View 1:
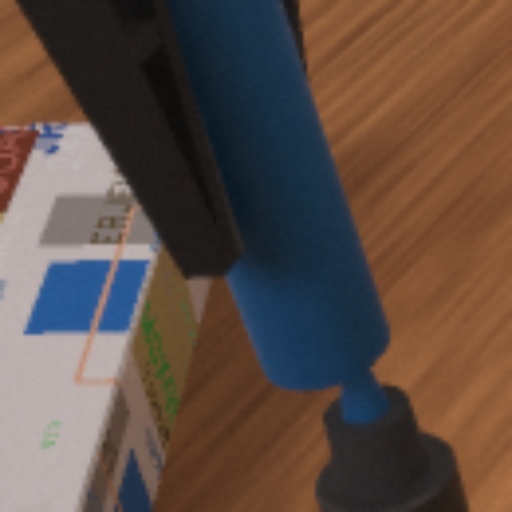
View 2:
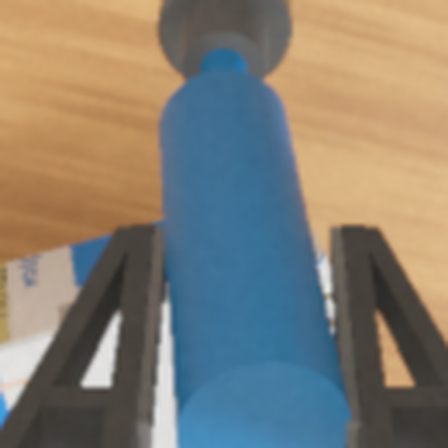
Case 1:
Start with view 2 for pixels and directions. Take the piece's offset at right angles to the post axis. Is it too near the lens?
No

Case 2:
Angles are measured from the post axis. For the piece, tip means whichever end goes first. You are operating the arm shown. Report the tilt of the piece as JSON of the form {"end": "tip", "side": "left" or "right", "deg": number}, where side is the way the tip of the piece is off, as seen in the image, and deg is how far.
{"end": "tip", "side": "left", "deg": 5}
